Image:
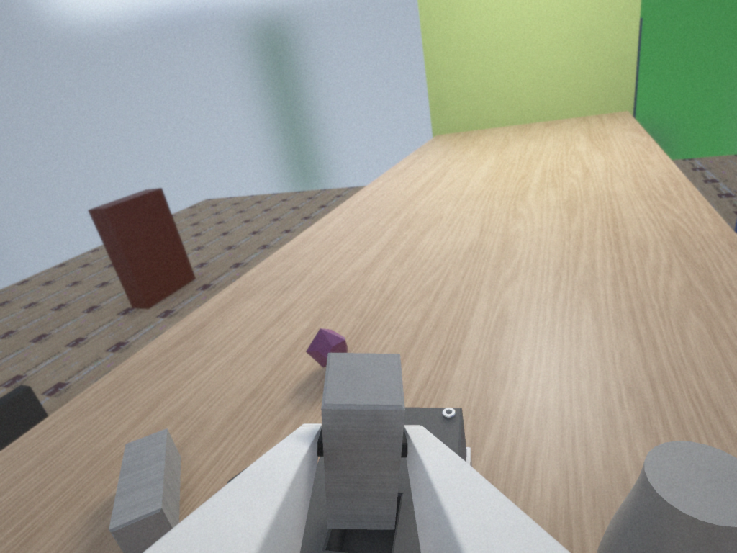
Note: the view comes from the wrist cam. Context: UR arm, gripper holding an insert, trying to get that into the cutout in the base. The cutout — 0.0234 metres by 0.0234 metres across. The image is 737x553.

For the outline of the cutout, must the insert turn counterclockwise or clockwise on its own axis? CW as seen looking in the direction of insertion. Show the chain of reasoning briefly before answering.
Across its leading end, its midline runs from [333, 498] to [390, 499]
Matched to the cutout, that would run from [334, 493] to [389, 505]
So it's rolled about 12° counterclockwise
Final answer: Clockwise
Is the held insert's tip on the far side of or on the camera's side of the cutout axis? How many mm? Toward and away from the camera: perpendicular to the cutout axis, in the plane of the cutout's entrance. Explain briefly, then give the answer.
Leading end at [361, 499], cutout at [364, 520]
Gap along the axis ≈ 6.3 mm
Pushed straight in, it lands at [364, 510]
Its miss has a component of 9.0 px away from the camera
Scale that way ≈ 2.41 px/mm
Offset = 9.0 / 2.41 = 3.7 mm
Final answer: Far side, 3.7 mm
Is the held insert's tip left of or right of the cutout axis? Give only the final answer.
Right
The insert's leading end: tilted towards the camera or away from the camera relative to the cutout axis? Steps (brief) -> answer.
Leading end at [361, 499]
50 mm back along its center line: [363, 402]
If it were straight, that would be at [333, 391]
The difference has a component of 16.3 px towards the camera
At about 2.05 px/mm, that's 16.3 / 2.05 = 8.0 mm
Its top leans asin(8.0 / 50) = 9° that way, so its leading end points away from the camera
Final answer: Away
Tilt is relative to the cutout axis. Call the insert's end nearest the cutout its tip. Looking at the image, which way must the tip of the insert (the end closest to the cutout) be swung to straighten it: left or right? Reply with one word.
right
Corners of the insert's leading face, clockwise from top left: [335, 472], [389, 473], [391, 528], [330, 527]
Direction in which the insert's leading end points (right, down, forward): [-0.02, 0.86, 0.52]
